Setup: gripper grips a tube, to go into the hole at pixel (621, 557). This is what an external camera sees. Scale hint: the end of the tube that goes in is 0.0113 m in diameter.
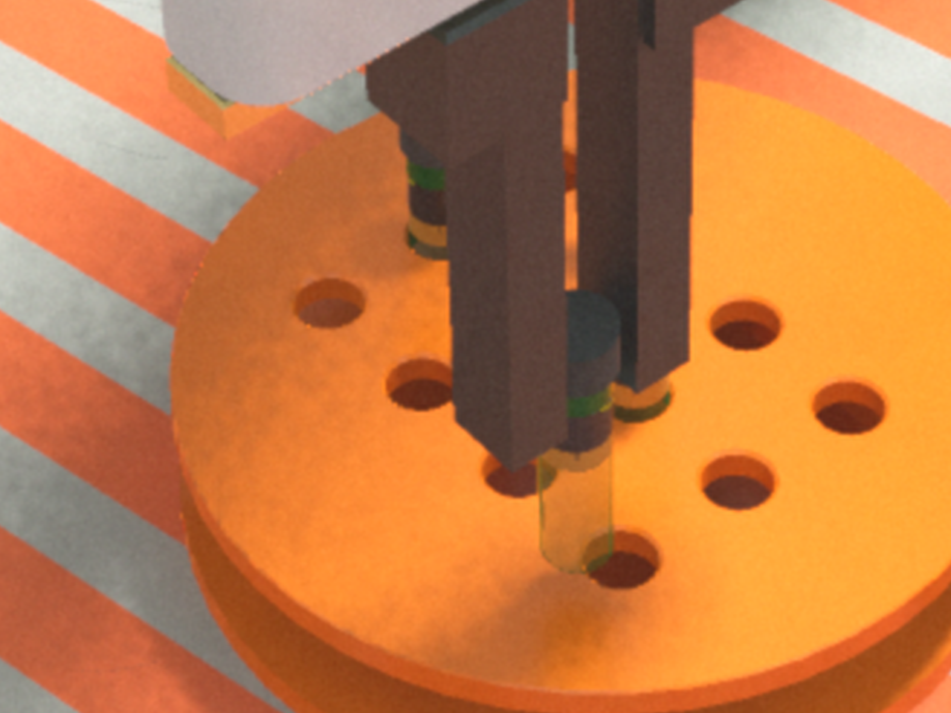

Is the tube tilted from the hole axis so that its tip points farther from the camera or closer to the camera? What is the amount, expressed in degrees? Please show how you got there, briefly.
If it were straight, the tube would be seen about 42° from end-on
It's seen about 36° from end-on
Its back end leans 42 - 36 = 6° closer to the camera, so its tip points farther from the camera
So: Farther, 6°
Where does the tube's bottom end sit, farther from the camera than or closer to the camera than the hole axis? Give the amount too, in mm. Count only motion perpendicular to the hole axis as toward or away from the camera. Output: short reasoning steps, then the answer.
Tip at (576, 546), hole at (621, 557)
Gap along the axis ≈ 8.5 mm
Pushed straight in, it lands at (577, 584)
Its miss has a component of 27.3 px closer to the camera
Scale that way ≈ 4.99 px/mm
Offset = 27.3 / 4.99 = 5.5 mm
So: Closer, 5.5 mm
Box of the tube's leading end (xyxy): [543, 519, 609, 573]
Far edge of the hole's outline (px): (620, 527)
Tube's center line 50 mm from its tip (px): (573, 335)
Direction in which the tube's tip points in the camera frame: [0.04, 0.76, 0.65]
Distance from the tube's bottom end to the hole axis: 8.7 mm
